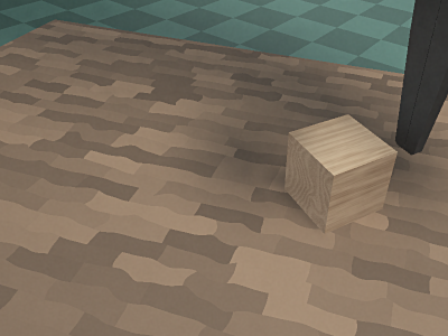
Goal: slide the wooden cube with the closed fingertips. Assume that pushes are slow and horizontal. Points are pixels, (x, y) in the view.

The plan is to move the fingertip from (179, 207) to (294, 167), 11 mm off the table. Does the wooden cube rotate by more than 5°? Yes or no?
Yes
